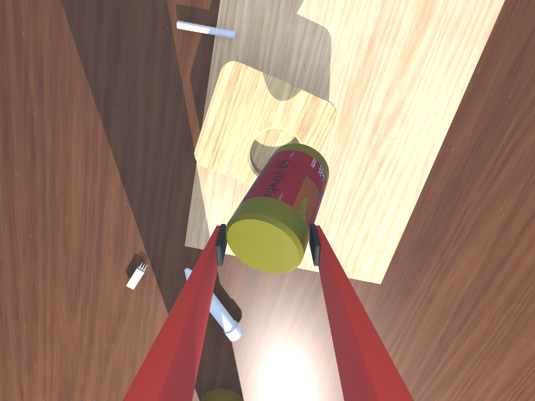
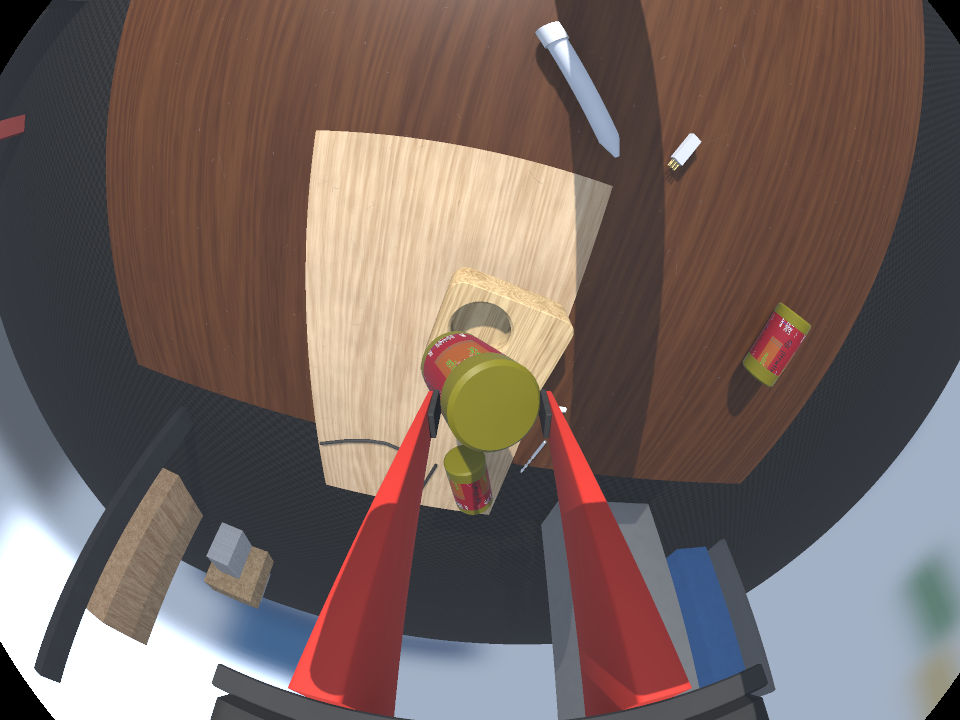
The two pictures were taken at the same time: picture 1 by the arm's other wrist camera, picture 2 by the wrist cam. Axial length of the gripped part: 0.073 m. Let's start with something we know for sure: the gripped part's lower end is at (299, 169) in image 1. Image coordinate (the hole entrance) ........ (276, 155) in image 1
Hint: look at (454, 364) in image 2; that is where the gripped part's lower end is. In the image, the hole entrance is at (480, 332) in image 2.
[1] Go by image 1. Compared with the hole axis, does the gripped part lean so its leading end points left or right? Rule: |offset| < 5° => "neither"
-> Right
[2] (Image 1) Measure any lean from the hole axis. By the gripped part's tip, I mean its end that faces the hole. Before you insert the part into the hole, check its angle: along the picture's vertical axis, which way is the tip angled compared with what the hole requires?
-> Up
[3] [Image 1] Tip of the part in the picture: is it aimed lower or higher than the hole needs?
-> higher
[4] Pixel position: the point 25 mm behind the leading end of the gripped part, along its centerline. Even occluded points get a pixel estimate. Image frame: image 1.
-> (288, 191)
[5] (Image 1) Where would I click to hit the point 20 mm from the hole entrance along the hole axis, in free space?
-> (276, 161)
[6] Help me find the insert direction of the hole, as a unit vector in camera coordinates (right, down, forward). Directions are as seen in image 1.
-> [0.00, -0.35, 0.94]
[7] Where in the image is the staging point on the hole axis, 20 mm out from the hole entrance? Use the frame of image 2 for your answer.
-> (479, 347)
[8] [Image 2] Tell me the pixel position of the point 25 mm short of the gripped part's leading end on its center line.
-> (466, 376)
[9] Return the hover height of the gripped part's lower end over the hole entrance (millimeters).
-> 40.9
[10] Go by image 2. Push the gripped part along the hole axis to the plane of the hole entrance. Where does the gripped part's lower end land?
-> (459, 331)
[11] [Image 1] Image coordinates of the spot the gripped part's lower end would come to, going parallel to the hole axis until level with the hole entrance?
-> (293, 156)
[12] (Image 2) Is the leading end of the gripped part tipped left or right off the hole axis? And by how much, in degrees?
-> 17.0° left
